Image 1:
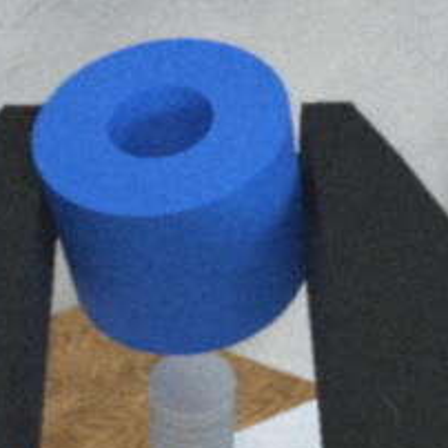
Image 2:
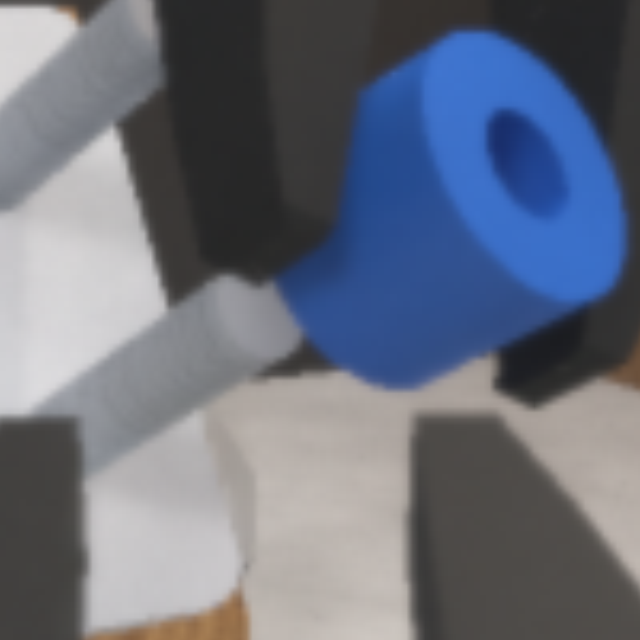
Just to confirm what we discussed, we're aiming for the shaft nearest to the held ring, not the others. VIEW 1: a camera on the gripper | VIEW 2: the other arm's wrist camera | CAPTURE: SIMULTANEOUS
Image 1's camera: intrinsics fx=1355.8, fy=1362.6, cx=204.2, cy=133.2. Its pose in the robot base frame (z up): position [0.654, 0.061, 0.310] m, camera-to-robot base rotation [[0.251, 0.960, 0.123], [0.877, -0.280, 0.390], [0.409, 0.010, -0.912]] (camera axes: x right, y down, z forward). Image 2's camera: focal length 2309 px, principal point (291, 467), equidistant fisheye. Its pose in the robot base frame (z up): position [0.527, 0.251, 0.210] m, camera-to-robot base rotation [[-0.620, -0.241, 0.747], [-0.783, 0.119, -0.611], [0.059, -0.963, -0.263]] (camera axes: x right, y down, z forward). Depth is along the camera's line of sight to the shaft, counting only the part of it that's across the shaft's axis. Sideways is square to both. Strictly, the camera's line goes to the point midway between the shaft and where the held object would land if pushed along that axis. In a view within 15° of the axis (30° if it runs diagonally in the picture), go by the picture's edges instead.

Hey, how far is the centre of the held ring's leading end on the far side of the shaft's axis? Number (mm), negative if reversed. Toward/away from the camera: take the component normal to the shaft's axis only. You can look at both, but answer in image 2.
-1.2
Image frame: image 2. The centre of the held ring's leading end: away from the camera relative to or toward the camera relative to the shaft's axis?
Toward
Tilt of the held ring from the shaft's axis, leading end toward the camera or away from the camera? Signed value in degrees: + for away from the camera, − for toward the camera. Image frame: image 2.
-10.1
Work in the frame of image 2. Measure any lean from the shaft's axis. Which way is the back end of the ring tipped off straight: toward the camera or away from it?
The back end is tipped away from the camera.
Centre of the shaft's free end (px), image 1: (192, 380)
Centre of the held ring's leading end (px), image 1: (191, 262)
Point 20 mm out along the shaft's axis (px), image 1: (191, 250)
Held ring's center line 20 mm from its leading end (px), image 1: (162, 128)
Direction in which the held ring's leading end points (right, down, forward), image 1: [0.14, 0.73, 0.67]
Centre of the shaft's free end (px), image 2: (261, 310)
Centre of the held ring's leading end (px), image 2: (358, 260)
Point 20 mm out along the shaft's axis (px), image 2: (380, 231)
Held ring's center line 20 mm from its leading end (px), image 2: (518, 169)
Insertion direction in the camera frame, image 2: [-0.56, 0.31, 0.77]
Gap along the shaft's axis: 16.7 mm
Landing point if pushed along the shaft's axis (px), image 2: (259, 324)
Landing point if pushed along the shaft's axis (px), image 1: (191, 370)
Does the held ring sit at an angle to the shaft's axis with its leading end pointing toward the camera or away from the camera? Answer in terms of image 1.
Away
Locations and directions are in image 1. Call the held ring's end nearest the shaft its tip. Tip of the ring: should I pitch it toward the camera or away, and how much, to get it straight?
Toward, 6.1°
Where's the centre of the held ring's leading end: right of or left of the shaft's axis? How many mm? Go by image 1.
0.0 mm
